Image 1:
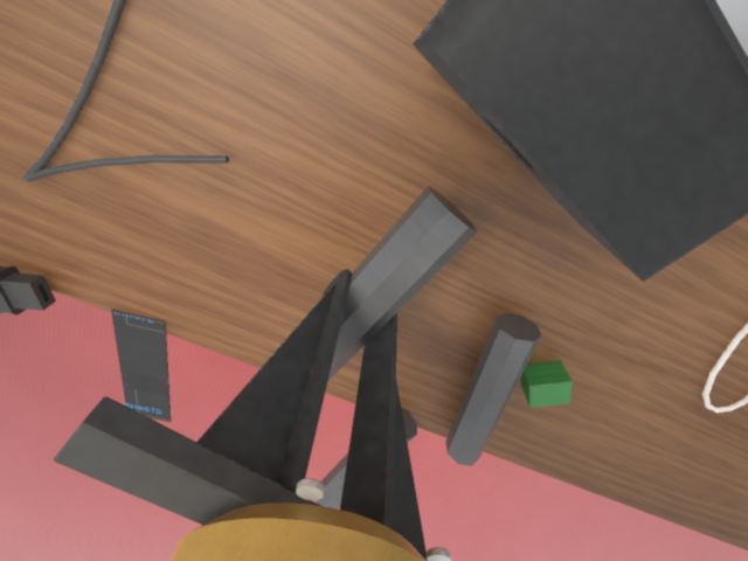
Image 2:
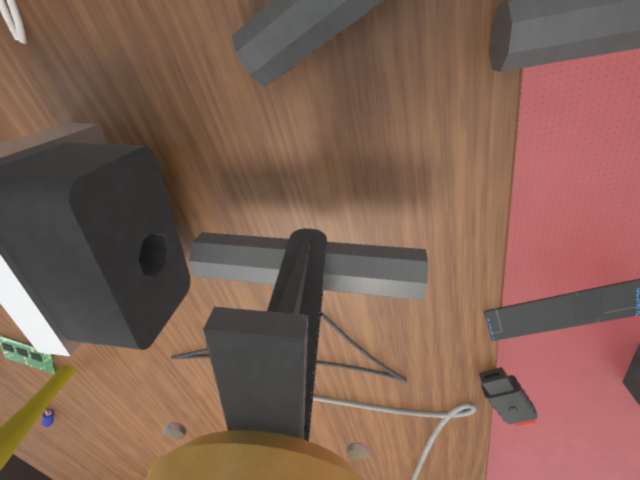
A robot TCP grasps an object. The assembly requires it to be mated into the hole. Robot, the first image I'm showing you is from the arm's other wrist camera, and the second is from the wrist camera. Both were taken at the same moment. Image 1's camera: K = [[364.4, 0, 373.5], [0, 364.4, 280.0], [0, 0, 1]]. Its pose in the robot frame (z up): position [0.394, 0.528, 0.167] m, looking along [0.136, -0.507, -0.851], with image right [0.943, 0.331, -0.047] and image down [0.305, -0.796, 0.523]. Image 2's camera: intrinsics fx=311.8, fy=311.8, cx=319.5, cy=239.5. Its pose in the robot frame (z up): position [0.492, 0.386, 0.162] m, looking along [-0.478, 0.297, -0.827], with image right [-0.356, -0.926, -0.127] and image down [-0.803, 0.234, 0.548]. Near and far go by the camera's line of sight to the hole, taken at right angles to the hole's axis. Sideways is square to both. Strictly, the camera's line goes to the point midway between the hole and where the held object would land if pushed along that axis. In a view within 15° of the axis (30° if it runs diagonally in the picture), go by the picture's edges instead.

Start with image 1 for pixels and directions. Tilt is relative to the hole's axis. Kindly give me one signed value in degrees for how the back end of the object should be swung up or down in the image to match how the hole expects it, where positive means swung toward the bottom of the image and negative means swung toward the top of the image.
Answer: -3°
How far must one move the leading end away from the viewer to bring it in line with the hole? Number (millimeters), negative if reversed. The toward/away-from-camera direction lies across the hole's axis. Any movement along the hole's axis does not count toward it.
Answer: -0.5
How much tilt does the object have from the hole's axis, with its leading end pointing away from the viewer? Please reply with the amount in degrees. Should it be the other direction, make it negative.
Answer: 2
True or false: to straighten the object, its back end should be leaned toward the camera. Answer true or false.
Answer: false
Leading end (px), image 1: [452, 208]
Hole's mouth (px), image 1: [509, 144]
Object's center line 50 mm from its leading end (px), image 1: [366, 300]
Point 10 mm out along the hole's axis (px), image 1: [485, 167]
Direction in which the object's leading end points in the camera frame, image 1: [0.62, -0.68, -0.38]
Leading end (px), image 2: [202, 255]
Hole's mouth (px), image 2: [155, 254]
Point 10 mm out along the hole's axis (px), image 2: [173, 255]
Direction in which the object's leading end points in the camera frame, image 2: [-0.98, -0.07, 0.17]
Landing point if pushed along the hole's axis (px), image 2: [153, 250]
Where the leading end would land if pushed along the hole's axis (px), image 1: [514, 149]
